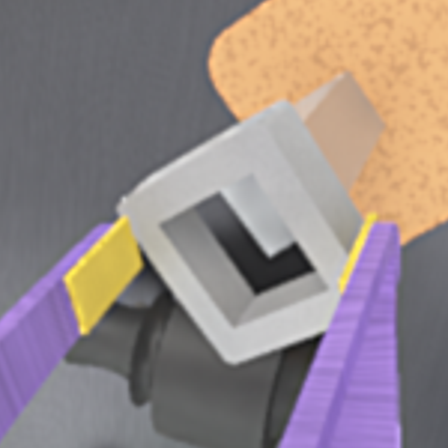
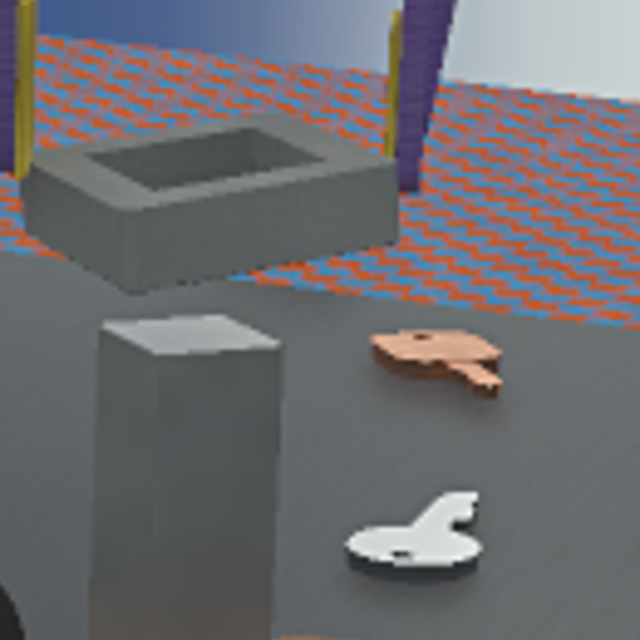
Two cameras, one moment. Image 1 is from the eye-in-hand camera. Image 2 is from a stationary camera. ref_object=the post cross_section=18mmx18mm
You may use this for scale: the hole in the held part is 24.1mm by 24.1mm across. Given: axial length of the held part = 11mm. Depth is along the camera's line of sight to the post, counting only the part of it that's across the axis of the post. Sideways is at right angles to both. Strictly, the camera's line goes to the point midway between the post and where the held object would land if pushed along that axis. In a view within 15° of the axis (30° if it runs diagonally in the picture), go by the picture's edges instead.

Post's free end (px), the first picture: [276, 202]
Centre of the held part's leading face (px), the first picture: [265, 226]
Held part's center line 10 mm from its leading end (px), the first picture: [243, 254]
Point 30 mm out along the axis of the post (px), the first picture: [224, 276]
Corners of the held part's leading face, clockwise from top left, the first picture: [143, 180], [288, 95], [400, 275], [251, 333]
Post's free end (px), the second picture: [190, 334]
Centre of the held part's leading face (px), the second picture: [211, 238]
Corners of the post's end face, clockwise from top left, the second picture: [98, 324], [221, 314], [284, 345], [158, 355]
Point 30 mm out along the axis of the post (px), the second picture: [199, 109]
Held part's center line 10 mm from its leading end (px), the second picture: [204, 164]
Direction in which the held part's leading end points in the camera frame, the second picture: [0.03, 0.96, 0.29]
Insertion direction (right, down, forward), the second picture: [-0.08, 0.97, 0.23]
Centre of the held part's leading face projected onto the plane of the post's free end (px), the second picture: [207, 333]
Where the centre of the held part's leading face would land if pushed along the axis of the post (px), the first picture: [285, 197]
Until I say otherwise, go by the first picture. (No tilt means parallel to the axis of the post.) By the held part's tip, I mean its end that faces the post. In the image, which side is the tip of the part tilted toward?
Right
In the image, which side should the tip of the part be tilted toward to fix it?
Left
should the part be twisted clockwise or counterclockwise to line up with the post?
counterclockwise
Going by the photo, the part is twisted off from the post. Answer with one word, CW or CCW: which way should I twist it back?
CCW
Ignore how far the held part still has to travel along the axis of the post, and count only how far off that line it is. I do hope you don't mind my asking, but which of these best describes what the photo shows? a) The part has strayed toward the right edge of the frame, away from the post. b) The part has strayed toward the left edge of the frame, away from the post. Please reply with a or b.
a
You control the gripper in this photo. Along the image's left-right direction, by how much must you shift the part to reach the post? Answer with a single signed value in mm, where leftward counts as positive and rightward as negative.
+1.0 mm
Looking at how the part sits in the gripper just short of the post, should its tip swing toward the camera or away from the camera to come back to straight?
Its tip should swing 6.7° away from the camera.
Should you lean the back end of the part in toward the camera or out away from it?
toward
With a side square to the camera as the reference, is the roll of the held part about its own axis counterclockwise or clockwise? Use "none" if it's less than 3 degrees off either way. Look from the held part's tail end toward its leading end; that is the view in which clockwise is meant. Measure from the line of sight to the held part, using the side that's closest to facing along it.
Clockwise
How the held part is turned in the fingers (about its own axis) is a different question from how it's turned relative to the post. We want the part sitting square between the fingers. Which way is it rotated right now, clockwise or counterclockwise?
Right now it's rotated counterclockwise, by 26.5°.
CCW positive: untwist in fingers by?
-26.5°
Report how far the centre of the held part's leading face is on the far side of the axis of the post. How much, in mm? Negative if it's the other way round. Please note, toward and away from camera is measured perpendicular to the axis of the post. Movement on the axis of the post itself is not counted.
-2.1
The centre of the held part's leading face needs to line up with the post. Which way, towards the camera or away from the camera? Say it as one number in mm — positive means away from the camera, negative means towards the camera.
2.1
